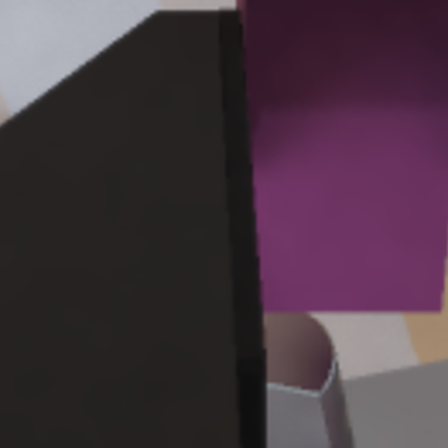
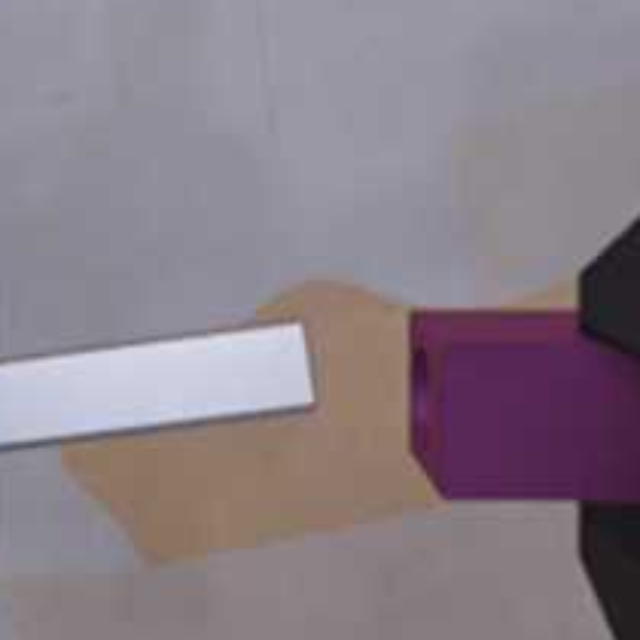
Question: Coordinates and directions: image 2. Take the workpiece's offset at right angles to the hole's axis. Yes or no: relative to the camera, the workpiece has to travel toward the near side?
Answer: No
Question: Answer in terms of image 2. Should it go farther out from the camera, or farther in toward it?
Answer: Farther out from the camera, 3 mm.
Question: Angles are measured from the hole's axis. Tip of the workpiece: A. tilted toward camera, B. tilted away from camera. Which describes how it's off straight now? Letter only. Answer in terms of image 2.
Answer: A
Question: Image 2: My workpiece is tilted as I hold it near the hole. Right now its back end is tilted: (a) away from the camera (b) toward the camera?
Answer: a
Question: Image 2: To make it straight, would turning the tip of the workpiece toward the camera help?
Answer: No
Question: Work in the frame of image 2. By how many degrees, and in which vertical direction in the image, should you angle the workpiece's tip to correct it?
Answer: 7.7° down
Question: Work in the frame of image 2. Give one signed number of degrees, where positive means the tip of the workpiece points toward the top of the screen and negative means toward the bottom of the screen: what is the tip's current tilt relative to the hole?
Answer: 7.7
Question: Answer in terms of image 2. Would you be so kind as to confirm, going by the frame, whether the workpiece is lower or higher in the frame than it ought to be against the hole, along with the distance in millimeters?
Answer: Higher, 3 mm
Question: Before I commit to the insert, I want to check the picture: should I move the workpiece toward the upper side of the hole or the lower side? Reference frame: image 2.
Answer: Move it toward the lower side in the picture.
